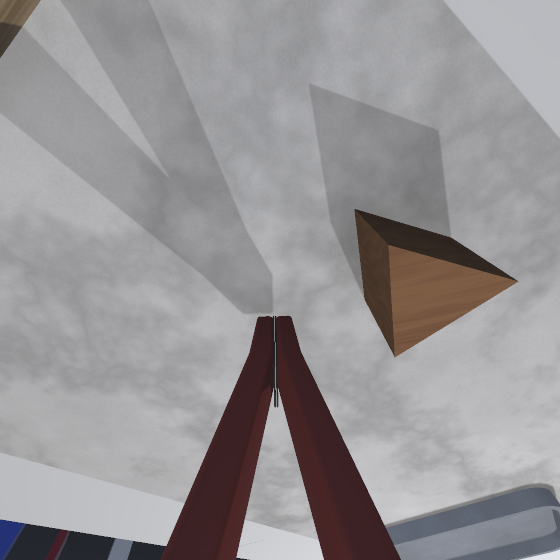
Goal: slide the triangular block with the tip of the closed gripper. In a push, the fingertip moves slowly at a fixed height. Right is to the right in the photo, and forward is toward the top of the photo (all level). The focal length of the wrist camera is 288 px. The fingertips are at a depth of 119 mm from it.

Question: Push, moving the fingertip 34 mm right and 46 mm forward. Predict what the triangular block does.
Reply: It slides, and turns clockwise by about 30° (seen from above).

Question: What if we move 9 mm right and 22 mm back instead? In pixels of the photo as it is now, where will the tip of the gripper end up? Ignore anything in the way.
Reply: (295, 374)

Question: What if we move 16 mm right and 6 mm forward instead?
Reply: (313, 324)

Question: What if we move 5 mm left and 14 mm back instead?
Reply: (263, 361)
